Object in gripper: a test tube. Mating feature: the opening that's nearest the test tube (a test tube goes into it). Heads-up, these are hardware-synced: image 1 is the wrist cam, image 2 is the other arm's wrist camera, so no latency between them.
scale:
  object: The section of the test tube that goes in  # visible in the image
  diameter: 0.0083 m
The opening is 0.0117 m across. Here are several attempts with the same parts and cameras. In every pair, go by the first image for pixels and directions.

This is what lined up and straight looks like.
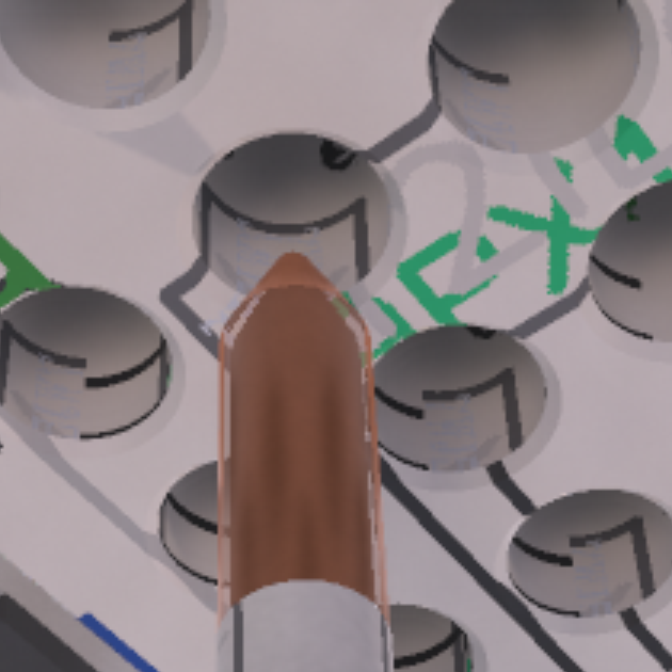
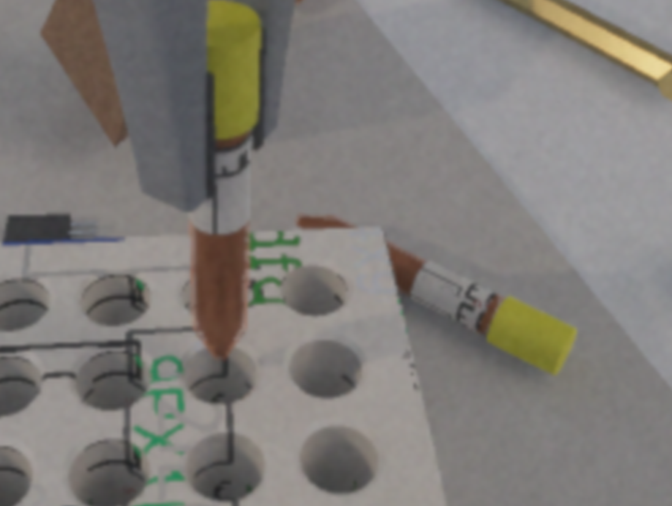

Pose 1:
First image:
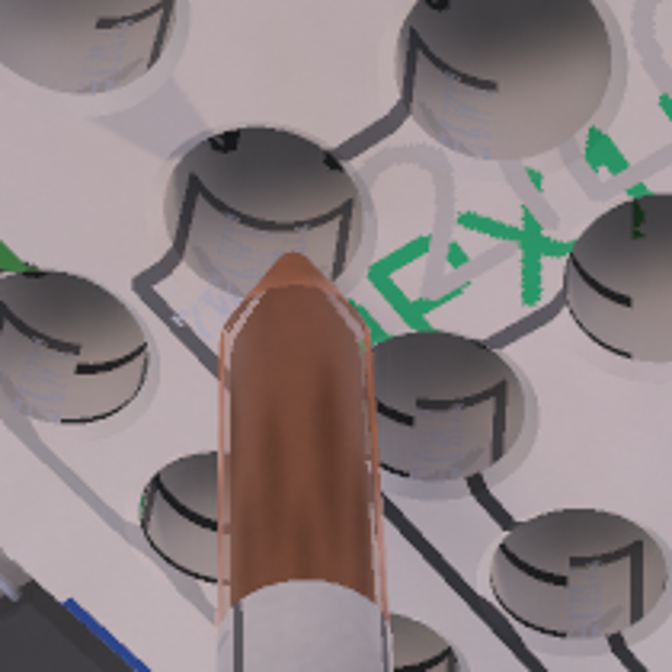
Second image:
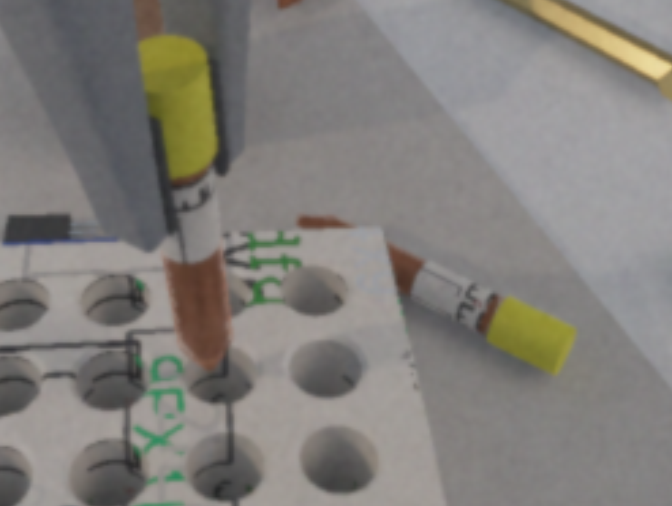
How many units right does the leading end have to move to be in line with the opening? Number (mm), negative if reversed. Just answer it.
-2.2
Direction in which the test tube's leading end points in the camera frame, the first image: [-0.02, -0.76, 0.65]

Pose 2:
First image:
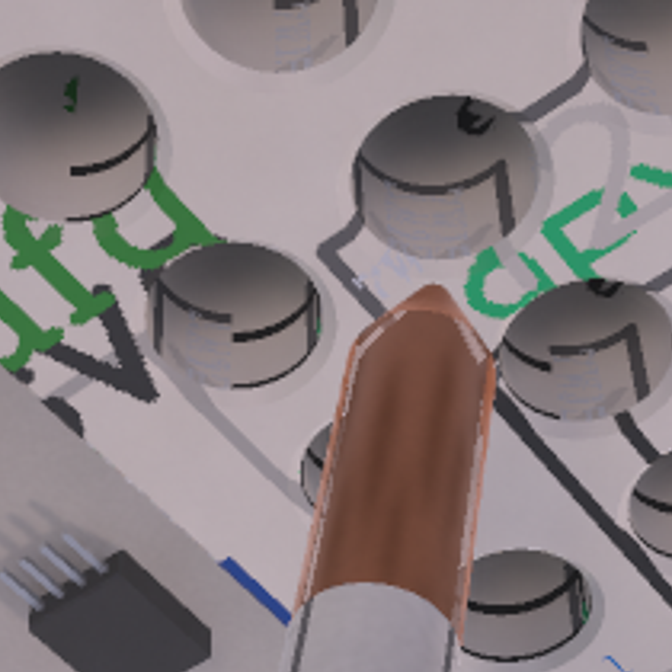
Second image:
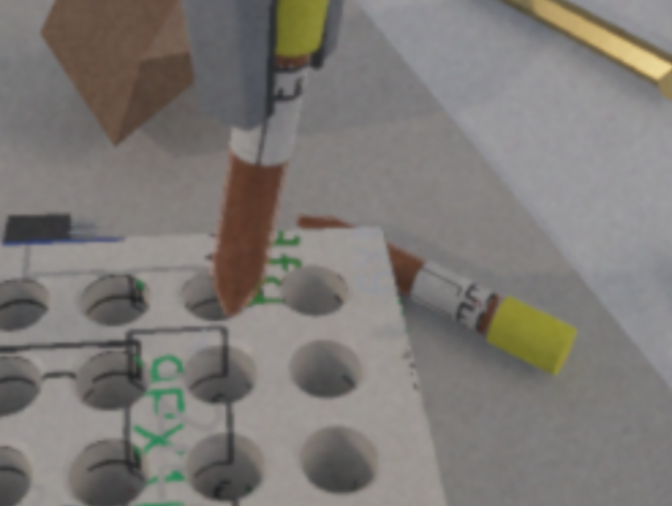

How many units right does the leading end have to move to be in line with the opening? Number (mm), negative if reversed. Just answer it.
1.4
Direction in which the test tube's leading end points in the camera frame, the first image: [0.14, -0.71, 0.68]

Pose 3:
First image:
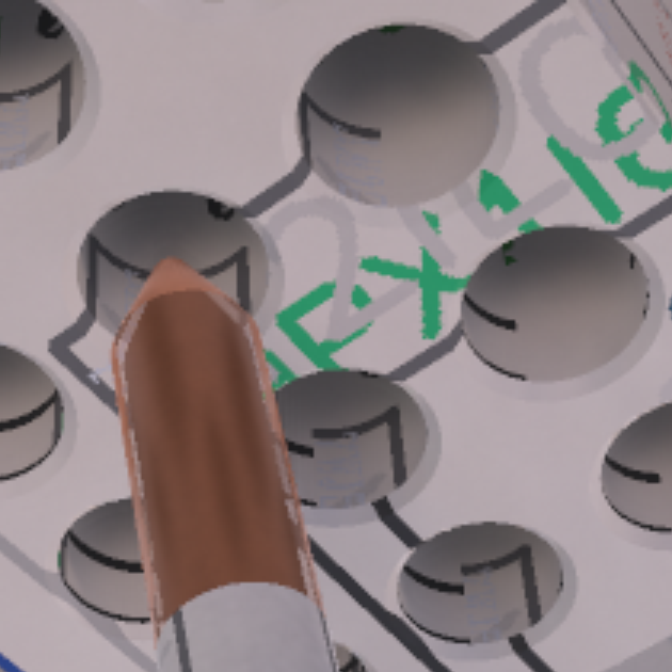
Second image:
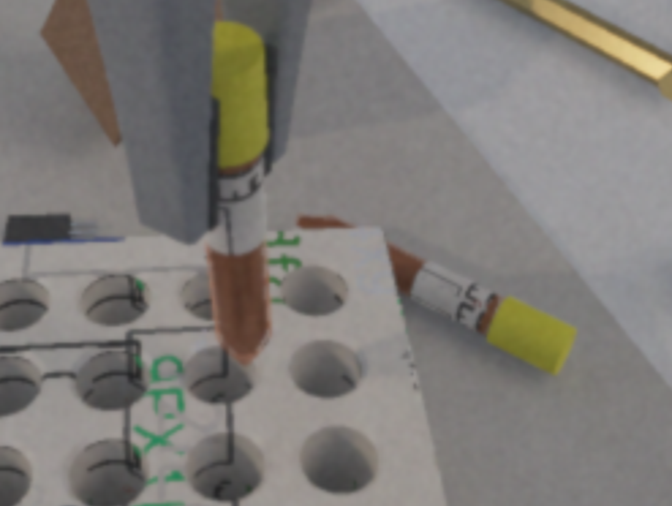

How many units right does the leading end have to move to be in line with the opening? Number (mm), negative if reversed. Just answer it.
0.1
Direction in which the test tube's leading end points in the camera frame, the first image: [-0.15, -0.75, 0.65]

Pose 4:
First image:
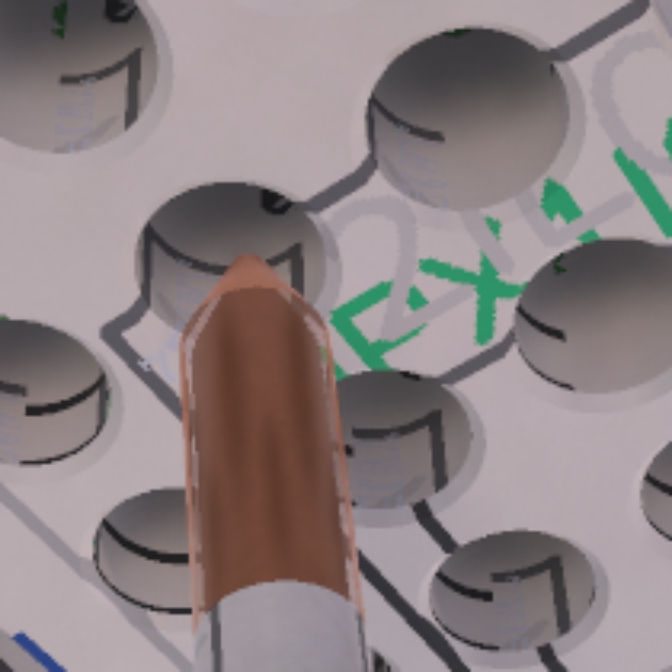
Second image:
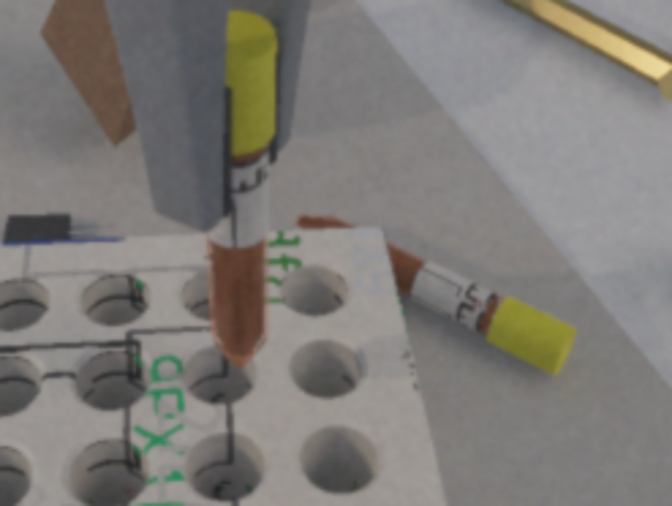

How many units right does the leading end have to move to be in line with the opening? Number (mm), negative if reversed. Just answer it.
-1.0
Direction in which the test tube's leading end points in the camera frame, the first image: [-0.06, -0.75, 0.65]

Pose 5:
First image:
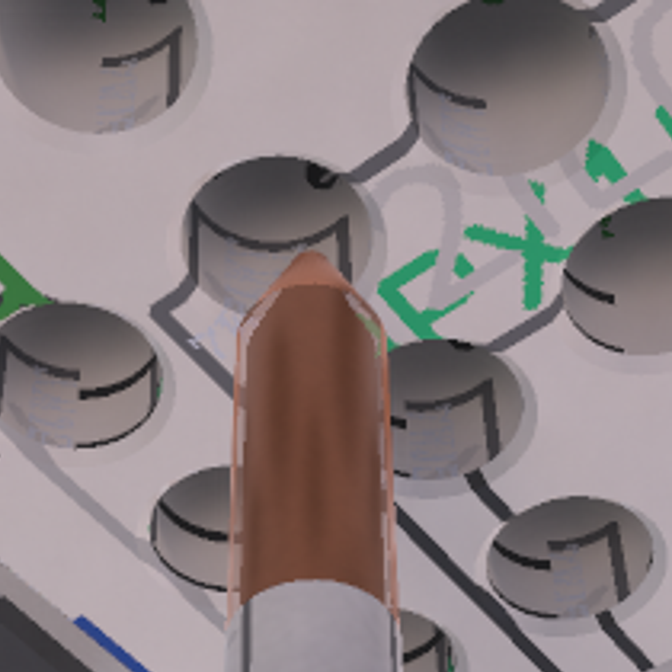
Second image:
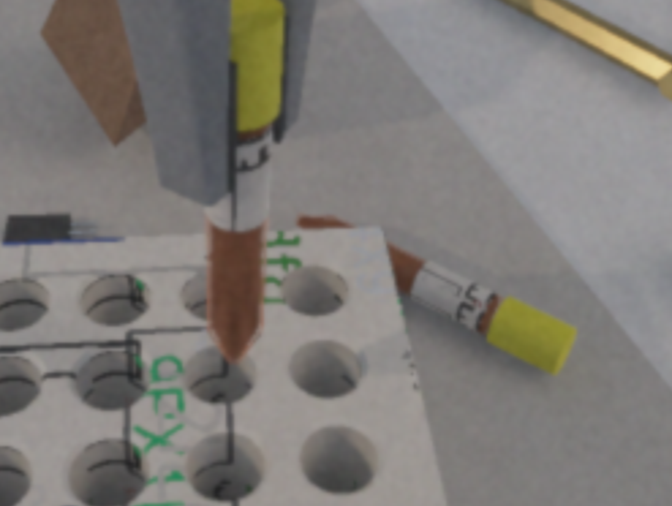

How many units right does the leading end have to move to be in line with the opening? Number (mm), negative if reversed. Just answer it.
-2.0
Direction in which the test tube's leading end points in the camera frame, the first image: [0.00, -0.76, 0.65]
